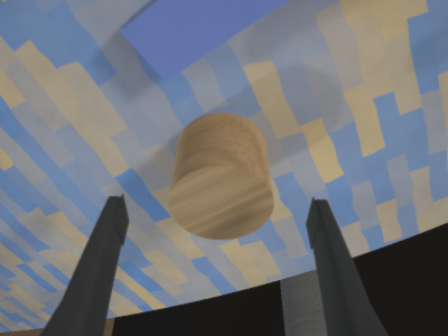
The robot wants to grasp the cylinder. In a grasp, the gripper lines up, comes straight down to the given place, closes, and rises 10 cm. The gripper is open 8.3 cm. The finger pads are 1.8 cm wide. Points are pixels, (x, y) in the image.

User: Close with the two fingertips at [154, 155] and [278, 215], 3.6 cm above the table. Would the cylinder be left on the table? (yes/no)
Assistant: no
